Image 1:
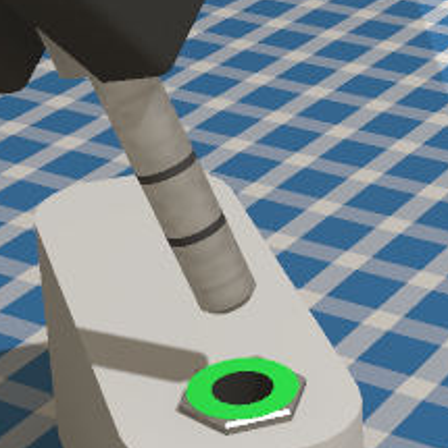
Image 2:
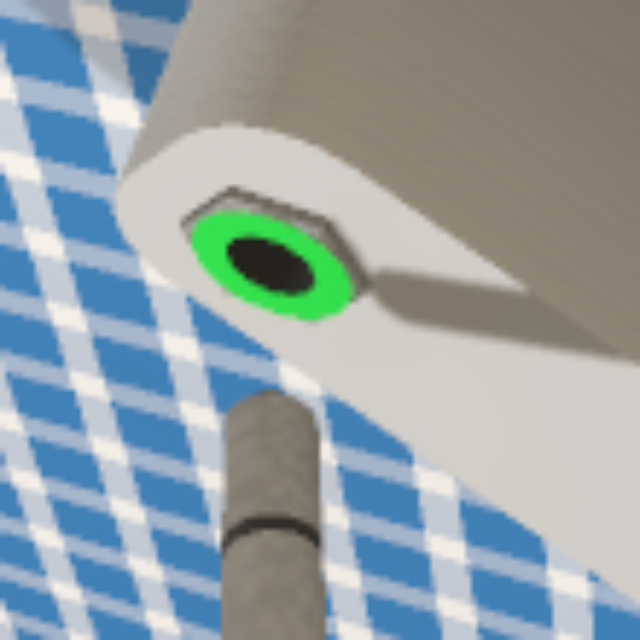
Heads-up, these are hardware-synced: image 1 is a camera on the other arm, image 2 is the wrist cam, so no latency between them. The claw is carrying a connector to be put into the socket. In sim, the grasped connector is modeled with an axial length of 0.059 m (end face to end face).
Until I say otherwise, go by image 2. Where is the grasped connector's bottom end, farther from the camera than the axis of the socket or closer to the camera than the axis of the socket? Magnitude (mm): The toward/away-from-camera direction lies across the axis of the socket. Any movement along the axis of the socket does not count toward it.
1 mm farther
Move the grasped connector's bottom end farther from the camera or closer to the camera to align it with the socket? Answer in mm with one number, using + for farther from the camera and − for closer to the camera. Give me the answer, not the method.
-1
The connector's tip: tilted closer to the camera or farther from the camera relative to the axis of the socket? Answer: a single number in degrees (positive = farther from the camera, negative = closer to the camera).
13
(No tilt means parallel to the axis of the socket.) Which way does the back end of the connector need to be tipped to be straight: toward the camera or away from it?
The back end needs to be tipped away from the camera.
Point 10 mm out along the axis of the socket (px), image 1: (237, 306)
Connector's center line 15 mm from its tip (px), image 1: (173, 181)
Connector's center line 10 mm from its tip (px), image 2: (272, 563)
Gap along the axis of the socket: 9 mm
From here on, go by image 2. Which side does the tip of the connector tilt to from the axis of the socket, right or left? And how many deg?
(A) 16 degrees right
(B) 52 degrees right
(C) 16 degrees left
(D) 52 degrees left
C
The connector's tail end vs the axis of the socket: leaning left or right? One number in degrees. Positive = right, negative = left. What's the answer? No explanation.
16
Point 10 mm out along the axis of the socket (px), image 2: (225, 405)
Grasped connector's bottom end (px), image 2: (270, 413)
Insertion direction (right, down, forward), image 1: [-0.01, 0.91, 0.41]
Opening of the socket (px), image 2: (270, 265)
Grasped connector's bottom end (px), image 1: (231, 302)
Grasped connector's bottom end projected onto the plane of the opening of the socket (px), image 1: (235, 372)
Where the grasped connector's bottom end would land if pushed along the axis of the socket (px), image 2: (307, 292)
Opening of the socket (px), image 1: (242, 388)
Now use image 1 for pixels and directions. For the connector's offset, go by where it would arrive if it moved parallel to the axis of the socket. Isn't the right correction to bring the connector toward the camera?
Yes
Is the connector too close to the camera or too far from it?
Too far
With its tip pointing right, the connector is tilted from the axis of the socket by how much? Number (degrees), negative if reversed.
20
